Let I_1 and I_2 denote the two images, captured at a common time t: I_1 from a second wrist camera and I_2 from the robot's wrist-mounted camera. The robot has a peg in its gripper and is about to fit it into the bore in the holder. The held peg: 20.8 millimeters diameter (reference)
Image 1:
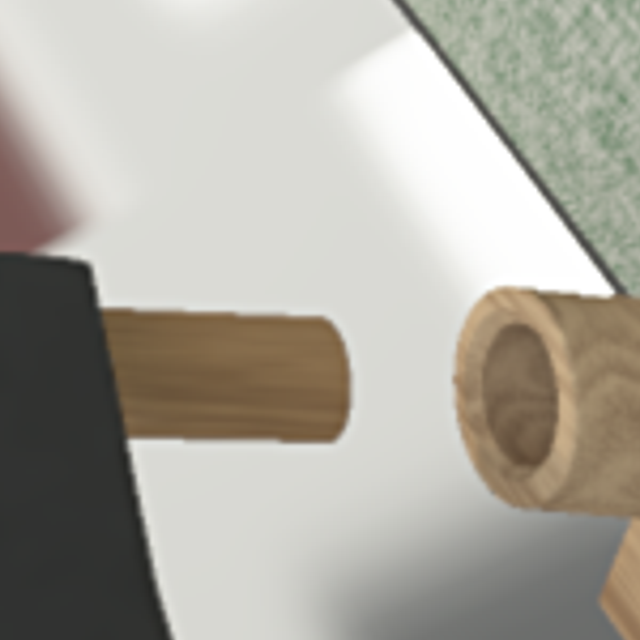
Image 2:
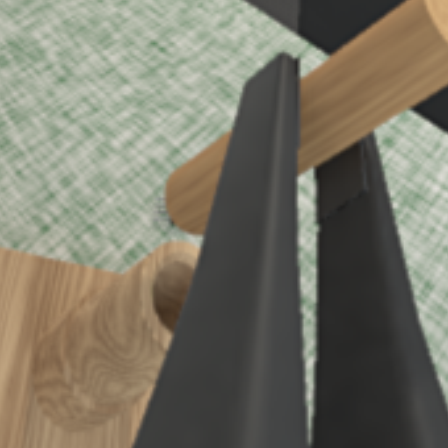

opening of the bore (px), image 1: [507, 392]
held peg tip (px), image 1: [323, 378]
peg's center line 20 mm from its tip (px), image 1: [211, 375]
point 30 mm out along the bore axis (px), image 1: [315, 374]
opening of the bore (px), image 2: [185, 294]
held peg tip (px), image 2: [193, 199]
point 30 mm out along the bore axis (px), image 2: [248, 251]
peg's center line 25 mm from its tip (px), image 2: [245, 164]
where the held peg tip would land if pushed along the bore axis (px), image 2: [154, 230]
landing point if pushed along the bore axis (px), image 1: [437, 389]
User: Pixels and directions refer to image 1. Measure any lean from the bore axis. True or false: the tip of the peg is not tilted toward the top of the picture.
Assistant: False
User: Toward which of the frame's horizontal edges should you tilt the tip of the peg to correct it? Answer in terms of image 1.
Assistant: Toward the bottom edge
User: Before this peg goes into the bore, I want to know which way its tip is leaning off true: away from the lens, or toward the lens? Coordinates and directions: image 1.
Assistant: Away from the lens
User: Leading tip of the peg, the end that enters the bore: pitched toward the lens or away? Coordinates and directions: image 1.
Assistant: Away
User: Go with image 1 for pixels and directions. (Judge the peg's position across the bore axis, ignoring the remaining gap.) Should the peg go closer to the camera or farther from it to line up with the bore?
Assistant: Closer
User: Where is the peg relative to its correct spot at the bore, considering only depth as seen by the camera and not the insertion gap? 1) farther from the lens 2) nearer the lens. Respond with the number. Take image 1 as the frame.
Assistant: 1
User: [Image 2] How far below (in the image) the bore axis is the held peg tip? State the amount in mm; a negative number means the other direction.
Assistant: -20.9
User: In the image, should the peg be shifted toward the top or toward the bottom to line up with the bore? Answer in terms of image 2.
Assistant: Toward the bottom
